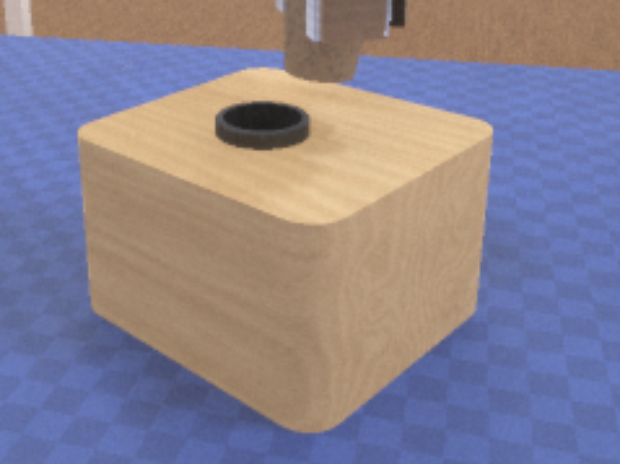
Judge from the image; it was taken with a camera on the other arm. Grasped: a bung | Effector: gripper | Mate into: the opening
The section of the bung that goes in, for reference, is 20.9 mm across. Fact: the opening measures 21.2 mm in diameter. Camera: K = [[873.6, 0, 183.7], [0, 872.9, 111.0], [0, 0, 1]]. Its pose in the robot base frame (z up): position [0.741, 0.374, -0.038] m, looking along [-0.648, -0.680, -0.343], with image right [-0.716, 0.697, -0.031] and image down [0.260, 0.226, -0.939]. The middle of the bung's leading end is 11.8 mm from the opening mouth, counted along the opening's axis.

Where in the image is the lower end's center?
(319, 71)
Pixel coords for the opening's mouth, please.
(262, 116)
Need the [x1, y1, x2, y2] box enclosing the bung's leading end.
[284, 61, 354, 83]
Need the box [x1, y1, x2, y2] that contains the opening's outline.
[222, 103, 302, 130]
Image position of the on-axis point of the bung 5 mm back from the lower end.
(321, 53)
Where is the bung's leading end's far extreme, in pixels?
(318, 61)
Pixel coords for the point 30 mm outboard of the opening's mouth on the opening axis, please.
(262, 6)
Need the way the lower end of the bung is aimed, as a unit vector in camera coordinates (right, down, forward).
[-0.07, 0.94, 0.35]
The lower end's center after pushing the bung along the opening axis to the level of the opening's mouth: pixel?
(318, 114)
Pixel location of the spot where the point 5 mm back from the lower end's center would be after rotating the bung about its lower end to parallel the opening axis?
(319, 53)
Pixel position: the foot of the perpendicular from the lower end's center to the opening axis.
(262, 74)
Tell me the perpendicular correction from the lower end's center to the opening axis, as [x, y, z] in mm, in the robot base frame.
[11.1, -9.9, 0.0]
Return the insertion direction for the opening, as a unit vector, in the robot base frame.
[0.00, 0.00, -1.00]
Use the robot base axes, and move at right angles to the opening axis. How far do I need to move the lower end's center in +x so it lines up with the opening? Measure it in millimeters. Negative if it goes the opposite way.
+11.1
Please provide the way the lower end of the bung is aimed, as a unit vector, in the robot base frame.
[0.07, -0.07, -1.00]
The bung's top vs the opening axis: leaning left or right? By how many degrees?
right, 6°
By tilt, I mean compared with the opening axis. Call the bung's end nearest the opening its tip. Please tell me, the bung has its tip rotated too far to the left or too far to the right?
Too far to the left.
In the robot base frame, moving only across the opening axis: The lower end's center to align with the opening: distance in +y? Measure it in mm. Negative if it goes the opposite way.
-9.9
